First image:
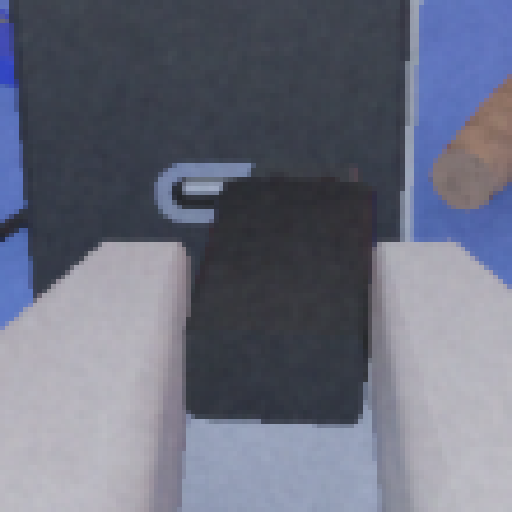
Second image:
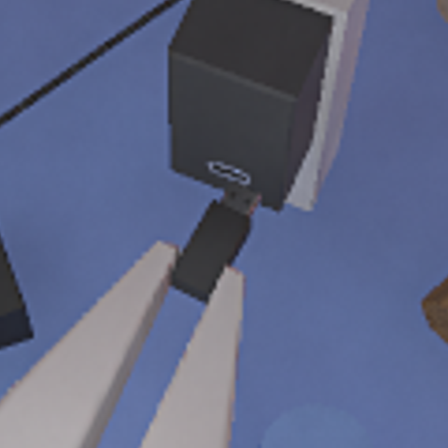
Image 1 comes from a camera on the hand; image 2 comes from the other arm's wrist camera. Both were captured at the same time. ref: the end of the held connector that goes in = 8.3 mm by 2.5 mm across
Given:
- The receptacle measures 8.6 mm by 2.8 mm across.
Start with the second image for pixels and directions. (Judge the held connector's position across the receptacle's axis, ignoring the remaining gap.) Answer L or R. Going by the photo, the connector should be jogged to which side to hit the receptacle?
L
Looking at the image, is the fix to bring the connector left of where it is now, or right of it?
The fix is to bring it left.
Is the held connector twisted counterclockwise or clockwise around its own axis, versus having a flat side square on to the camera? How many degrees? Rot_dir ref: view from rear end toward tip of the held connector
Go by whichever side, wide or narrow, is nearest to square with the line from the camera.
Unclear from this view: somewhere between 29° clockwise and 19° counterclockwise. I'd look again from closer, or from another side.
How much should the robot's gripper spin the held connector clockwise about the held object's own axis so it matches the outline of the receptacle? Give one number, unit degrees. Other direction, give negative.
0
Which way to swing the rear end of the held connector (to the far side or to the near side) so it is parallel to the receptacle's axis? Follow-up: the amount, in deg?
Near side, 1°
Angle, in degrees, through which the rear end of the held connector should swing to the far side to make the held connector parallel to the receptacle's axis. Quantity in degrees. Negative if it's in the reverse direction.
-1
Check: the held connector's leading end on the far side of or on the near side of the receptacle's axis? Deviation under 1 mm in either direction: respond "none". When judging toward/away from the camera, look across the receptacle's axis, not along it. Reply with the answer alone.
Near side
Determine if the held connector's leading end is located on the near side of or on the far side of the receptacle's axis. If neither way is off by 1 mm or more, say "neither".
Near side
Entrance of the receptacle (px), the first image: [227, 193]
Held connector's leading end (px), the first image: [306, 175]
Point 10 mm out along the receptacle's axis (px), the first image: [223, 252]
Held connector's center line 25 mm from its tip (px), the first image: [277, 350]
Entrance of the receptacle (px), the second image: [229, 172]
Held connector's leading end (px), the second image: [246, 189]
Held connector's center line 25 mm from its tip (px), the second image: [195, 278]
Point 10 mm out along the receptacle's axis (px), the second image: [212, 208]
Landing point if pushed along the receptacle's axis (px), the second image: [253, 174]
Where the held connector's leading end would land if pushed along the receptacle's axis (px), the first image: [305, 151]
